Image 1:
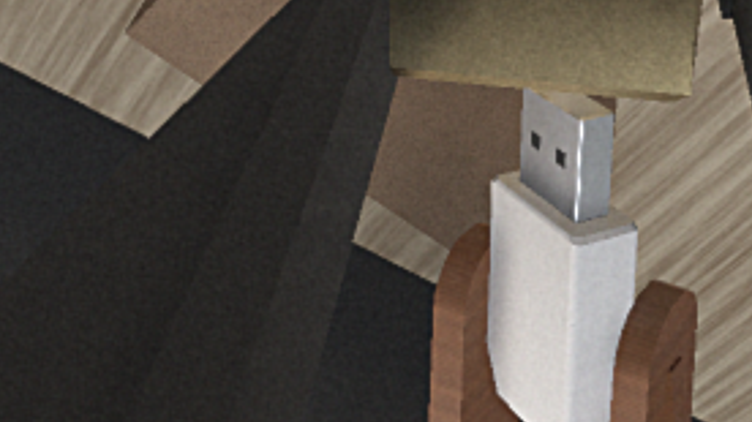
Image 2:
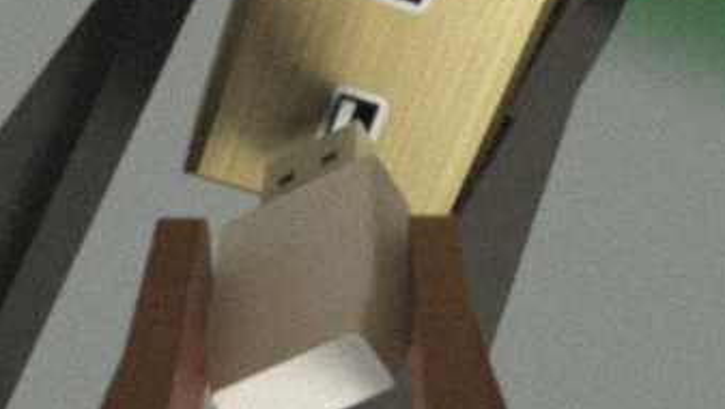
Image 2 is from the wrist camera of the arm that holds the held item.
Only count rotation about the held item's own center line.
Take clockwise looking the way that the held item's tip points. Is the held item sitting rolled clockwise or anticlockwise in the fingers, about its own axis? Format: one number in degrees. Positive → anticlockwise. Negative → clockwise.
29.4

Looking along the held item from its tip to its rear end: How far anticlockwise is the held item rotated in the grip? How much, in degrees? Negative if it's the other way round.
-29.4

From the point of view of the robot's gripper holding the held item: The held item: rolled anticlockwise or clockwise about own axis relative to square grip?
Anticlockwise

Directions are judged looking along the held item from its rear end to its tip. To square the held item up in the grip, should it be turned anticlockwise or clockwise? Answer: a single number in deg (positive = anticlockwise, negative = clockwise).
-29.4
